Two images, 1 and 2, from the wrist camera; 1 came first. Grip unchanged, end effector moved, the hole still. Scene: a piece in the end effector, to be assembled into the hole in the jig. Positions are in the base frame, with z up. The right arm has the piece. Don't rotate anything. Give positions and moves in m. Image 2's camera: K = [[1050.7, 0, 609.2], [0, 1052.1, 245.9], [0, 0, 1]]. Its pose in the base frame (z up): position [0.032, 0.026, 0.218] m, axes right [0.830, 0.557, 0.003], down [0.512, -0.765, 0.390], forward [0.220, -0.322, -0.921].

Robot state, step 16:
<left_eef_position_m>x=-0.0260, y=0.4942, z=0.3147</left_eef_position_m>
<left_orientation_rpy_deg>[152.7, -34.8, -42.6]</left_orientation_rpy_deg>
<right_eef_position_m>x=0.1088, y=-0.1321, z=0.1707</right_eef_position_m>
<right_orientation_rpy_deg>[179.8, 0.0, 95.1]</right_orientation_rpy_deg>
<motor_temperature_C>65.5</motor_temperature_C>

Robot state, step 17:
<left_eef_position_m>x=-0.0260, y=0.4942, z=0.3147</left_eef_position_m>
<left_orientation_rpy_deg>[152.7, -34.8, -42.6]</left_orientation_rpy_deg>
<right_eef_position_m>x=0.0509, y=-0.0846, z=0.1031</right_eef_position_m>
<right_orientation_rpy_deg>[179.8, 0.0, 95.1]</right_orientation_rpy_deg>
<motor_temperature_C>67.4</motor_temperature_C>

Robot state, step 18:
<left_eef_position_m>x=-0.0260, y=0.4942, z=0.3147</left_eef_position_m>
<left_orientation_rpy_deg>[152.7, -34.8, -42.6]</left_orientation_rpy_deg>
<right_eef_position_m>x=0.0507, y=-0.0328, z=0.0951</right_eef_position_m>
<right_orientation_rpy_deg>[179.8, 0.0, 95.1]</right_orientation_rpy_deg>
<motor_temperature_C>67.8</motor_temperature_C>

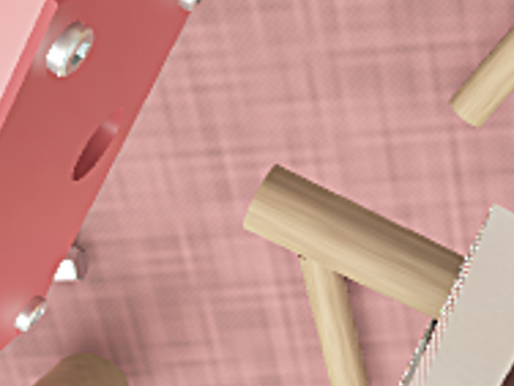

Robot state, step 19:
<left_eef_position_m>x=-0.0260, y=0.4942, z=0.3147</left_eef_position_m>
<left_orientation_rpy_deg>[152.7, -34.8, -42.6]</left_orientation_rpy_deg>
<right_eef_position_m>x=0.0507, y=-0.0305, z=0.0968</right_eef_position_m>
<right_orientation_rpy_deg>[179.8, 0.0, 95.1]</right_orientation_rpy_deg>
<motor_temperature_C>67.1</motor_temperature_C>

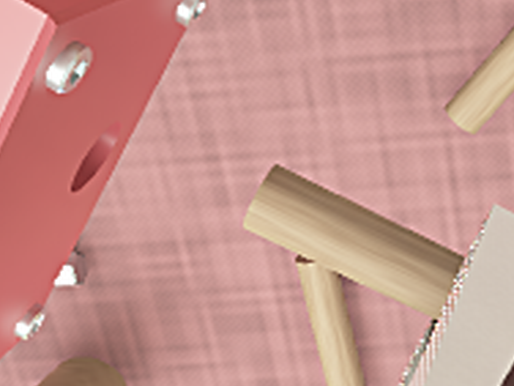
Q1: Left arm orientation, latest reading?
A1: [152.7, -34.8, -42.6]
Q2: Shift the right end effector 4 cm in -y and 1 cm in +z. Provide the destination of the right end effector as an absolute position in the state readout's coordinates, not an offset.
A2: x=0.0507, y=-0.0705, z=0.1068
